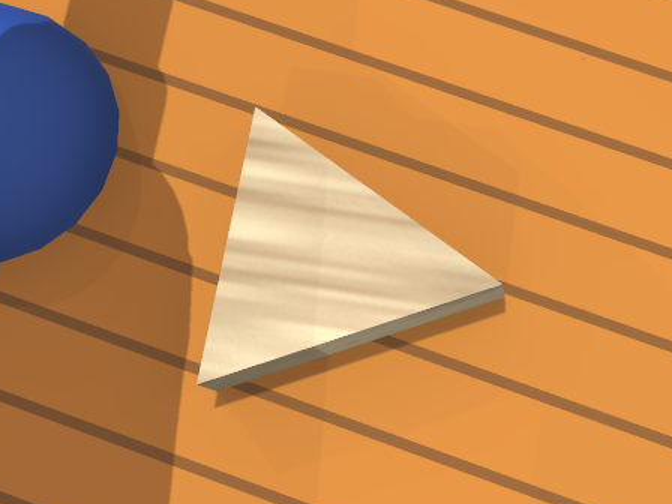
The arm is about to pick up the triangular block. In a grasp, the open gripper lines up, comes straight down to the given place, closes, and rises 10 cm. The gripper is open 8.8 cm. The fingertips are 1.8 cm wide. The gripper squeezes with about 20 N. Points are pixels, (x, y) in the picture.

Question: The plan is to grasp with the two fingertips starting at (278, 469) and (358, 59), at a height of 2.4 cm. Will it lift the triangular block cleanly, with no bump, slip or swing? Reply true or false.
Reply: false
